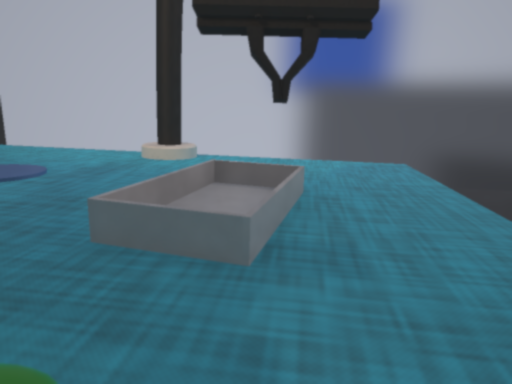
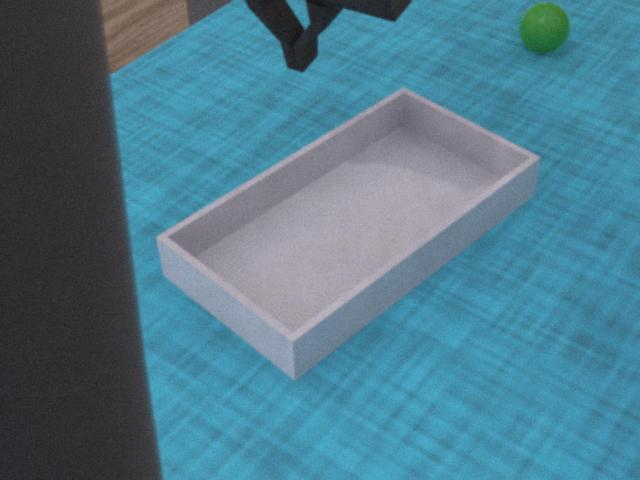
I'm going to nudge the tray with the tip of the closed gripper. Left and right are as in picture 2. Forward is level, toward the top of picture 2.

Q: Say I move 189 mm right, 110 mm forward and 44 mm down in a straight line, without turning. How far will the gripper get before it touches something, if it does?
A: All the way
